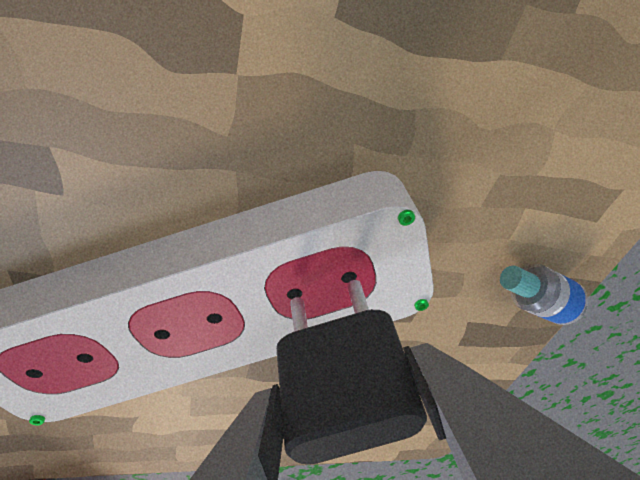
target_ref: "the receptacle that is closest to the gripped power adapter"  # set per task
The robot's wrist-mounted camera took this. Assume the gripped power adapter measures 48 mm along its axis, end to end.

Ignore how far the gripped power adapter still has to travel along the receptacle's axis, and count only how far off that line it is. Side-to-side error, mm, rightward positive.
0.6 mm
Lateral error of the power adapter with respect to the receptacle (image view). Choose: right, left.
Right
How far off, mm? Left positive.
-0.6 mm
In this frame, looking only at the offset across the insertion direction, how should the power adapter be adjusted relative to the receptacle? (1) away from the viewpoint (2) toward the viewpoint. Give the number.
1
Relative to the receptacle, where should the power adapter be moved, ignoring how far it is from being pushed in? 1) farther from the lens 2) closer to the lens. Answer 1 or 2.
1
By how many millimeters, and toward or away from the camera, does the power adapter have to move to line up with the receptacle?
2.2 mm away from the camera.
